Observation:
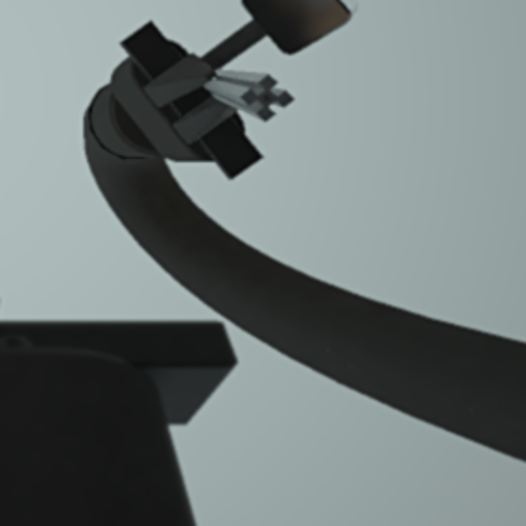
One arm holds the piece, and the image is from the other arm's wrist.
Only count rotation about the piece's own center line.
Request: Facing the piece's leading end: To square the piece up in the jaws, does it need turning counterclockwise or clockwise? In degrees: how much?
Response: clockwise, 5°
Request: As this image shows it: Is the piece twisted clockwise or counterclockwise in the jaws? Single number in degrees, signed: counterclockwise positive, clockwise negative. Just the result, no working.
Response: 5
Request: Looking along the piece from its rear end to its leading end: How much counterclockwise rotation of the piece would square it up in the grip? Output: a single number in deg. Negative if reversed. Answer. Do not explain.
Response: 5
